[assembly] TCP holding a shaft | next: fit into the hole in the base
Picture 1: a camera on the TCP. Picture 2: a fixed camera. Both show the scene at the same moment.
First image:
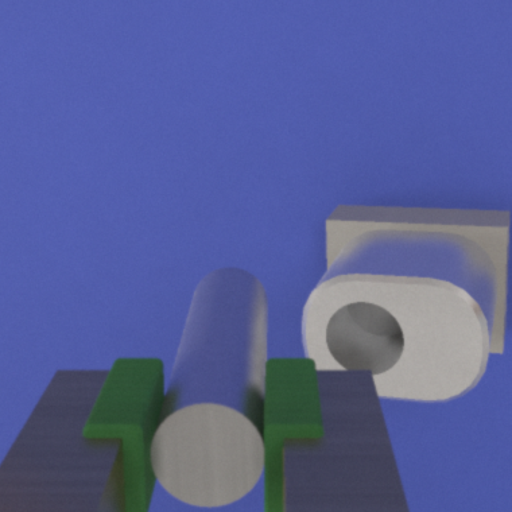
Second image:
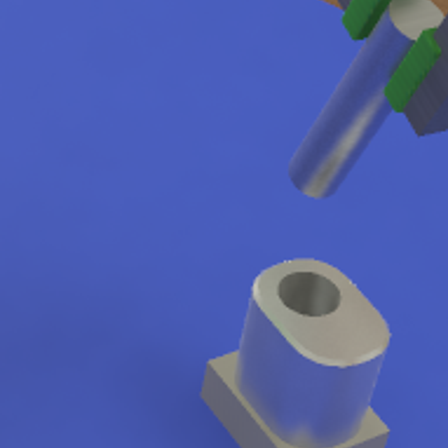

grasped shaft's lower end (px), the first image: (230, 303)
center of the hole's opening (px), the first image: (364, 339)
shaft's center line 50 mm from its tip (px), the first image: (213, 413)
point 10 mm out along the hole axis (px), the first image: (355, 358)
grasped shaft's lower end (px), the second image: (313, 175)
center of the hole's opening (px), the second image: (309, 293)
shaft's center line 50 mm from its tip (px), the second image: (394, 52)
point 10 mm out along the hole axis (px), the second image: (316, 265)
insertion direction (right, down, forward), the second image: [-0.12, 0.66, 0.74]
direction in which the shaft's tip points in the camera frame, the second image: [-0.30, 0.46, 0.84]
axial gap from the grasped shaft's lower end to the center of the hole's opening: 18 mm
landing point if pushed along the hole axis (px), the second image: (301, 225)
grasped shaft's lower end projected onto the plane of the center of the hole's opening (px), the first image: (257, 273)
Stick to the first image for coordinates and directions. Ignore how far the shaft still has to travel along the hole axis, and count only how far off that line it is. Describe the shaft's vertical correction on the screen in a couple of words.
Move it down
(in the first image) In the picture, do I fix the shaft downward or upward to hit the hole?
Fix it downward in the picture.
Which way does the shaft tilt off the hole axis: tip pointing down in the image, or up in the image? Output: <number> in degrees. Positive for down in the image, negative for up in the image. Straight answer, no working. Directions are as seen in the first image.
4
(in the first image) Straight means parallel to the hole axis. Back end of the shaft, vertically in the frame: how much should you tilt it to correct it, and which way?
4°, down
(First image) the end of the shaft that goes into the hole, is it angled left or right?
left
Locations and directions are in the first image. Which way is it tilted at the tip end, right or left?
left
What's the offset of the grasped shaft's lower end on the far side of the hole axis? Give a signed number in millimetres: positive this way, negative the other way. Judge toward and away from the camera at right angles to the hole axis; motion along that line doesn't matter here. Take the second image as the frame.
26
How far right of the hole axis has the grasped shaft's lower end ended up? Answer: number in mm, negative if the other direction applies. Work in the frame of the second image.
-6
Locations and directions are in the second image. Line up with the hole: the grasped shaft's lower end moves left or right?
right
